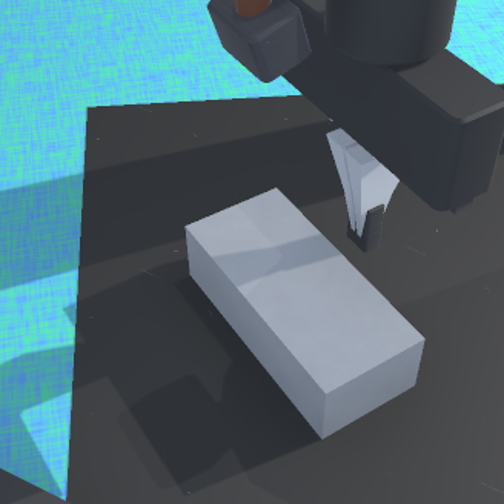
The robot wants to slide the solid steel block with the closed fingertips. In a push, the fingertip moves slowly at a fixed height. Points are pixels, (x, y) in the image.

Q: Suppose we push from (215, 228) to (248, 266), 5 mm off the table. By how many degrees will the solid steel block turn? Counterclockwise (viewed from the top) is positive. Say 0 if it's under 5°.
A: 0
